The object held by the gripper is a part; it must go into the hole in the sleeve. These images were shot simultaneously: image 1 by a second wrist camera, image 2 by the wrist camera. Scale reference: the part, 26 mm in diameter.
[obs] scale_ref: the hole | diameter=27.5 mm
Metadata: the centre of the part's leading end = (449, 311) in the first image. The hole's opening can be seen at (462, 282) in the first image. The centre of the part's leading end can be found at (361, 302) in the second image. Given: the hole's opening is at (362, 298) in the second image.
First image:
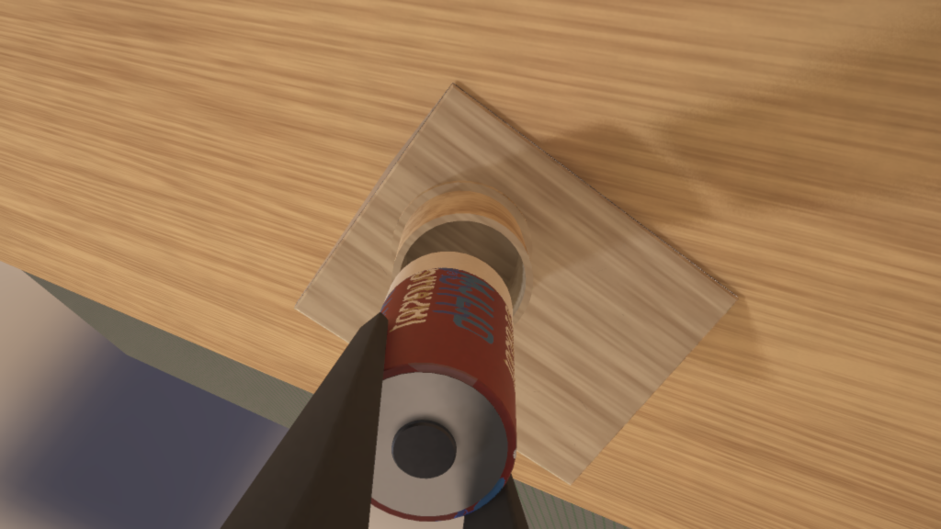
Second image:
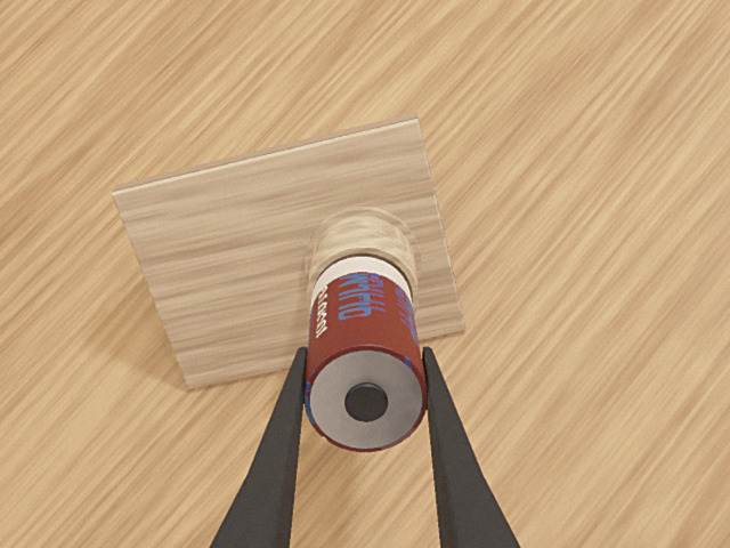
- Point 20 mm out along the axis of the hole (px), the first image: (463, 316)
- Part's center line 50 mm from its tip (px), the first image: (424, 447)
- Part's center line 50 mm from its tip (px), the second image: (366, 400)
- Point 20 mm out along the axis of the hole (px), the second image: (362, 334)
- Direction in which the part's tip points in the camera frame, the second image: [-0.02, -0.38, 0.92]
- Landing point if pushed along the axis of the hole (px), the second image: (361, 285)
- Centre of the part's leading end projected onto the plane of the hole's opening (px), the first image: (449, 294)
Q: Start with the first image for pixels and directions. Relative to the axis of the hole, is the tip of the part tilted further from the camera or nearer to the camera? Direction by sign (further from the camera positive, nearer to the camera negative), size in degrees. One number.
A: -1
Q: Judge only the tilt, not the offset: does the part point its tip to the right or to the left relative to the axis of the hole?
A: Right
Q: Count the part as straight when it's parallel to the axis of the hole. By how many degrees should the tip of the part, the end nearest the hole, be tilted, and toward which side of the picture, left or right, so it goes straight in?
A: 3° to the left
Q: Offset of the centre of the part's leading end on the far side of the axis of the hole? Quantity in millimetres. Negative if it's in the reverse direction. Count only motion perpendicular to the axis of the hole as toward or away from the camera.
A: +3
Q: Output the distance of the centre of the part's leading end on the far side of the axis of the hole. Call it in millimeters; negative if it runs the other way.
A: +3
